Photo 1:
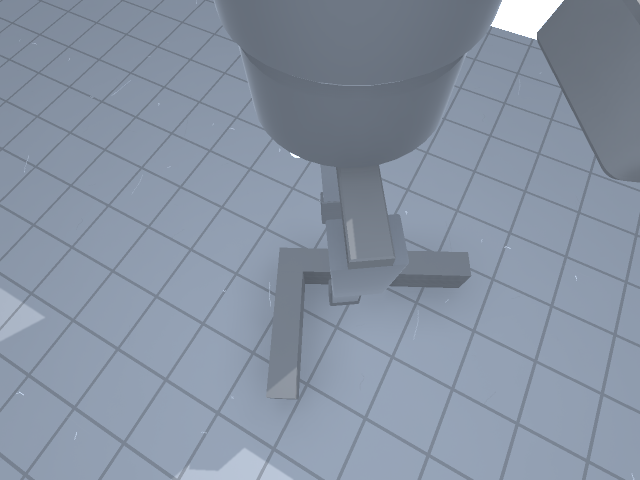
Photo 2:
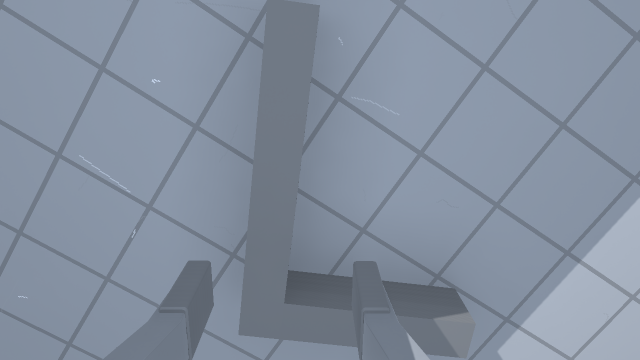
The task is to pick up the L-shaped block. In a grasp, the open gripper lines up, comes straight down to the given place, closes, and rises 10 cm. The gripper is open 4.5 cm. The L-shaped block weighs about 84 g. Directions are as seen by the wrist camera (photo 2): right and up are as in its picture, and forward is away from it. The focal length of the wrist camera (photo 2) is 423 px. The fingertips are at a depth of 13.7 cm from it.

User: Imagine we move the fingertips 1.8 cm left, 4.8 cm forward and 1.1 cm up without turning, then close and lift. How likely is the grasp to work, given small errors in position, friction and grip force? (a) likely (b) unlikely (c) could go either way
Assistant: a

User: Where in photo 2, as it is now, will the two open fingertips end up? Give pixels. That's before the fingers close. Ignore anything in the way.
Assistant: (199, 230) and (303, 230)

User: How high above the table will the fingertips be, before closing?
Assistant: 0.3 cm

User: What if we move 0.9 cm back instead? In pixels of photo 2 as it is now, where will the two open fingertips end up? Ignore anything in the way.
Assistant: (205, 290) and (354, 291)

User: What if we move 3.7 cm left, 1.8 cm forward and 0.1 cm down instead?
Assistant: (125, 274) and (248, 274)

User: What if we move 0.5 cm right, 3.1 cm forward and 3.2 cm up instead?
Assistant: (246, 183) and (359, 184)

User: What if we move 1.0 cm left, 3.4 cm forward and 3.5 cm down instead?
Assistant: (210, 350) and (322, 351)
